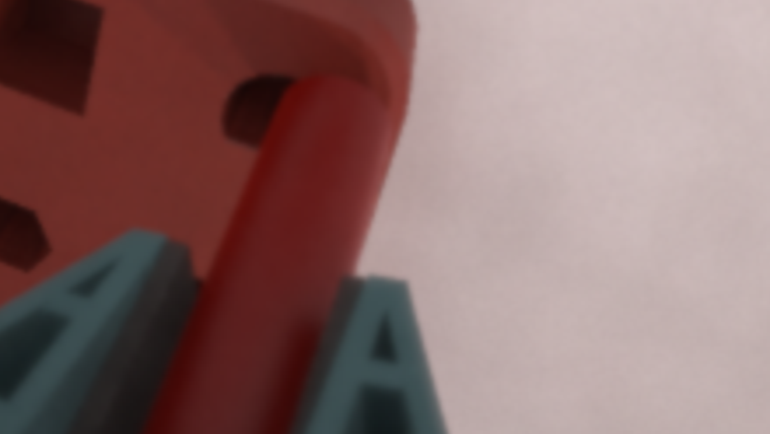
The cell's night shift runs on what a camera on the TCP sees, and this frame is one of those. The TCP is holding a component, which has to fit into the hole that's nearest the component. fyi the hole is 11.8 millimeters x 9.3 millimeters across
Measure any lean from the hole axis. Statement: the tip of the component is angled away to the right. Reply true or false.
true

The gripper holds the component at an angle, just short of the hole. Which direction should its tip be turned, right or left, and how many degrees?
Left, 3 degrees

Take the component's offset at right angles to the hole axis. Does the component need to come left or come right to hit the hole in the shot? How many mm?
Left, 5.5 mm

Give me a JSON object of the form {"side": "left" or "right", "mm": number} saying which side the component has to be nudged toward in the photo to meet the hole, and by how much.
{"side": "left", "mm": 5.5}

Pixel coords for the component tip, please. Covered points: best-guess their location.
(335, 122)

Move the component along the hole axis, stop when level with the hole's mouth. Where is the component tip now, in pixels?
(337, 111)

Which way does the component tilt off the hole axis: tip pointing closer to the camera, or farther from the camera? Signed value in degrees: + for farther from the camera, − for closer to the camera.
-11

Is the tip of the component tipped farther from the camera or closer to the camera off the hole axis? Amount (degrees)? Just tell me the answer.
Closer, 11°

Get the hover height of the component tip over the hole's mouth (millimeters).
2.4 mm

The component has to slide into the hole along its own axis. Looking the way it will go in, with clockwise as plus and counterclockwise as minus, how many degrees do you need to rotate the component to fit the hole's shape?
+14°

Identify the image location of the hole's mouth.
(276, 127)

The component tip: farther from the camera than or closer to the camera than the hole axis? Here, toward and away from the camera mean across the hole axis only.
Closer

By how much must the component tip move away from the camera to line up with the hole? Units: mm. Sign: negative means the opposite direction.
4.0
